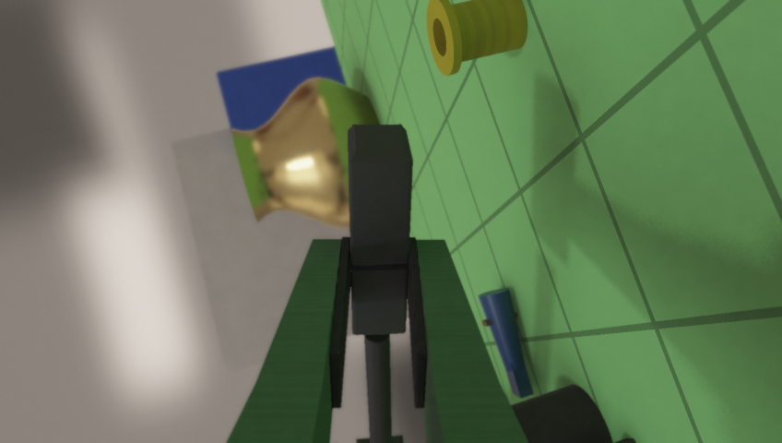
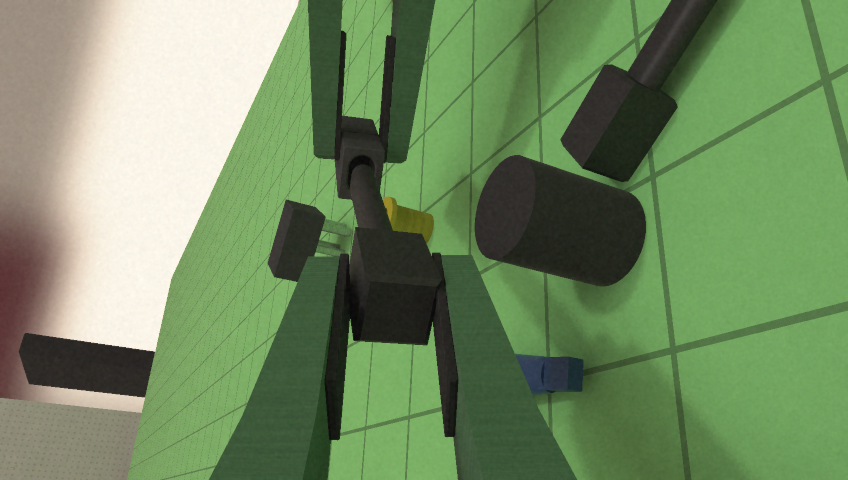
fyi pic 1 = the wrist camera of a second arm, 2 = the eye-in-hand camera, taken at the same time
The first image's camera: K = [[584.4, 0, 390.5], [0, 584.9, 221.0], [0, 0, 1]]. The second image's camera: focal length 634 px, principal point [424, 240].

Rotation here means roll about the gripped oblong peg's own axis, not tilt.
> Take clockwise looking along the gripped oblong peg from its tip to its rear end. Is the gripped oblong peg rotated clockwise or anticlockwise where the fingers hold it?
anticlockwise

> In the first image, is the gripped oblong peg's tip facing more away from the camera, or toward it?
toward

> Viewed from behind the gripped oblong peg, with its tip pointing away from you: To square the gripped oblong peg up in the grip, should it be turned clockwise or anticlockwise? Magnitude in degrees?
anticlockwise, 10°

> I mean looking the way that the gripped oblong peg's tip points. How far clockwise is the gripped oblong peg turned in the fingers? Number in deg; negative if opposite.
10
